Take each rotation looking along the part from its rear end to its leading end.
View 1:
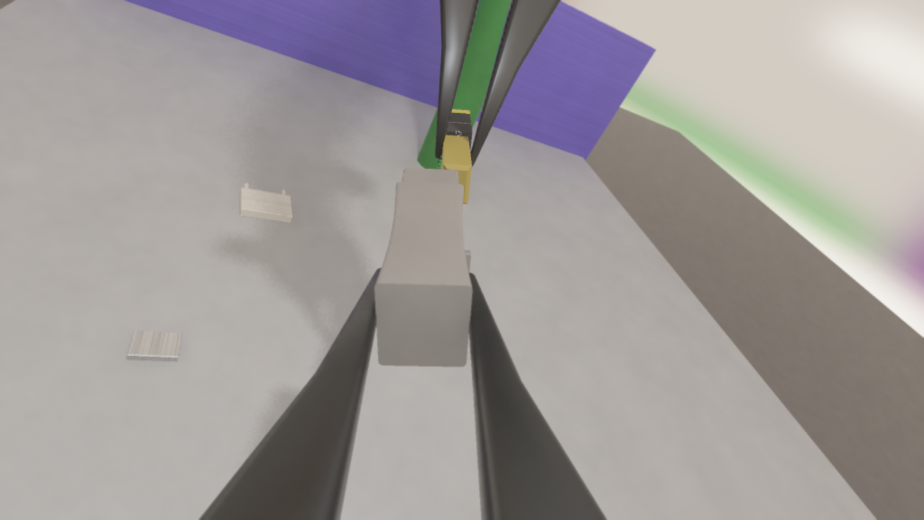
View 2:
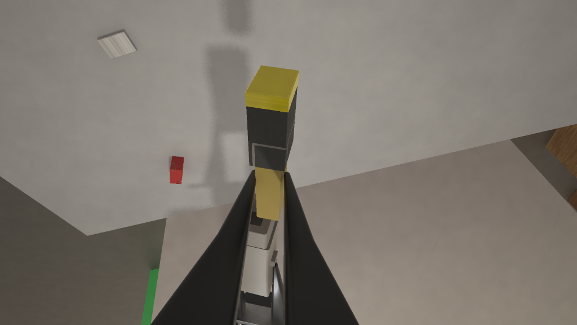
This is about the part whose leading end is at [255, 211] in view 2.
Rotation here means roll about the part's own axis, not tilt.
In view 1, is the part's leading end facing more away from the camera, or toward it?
away
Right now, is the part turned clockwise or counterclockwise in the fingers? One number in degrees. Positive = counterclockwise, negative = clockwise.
2
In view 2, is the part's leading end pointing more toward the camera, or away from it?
toward
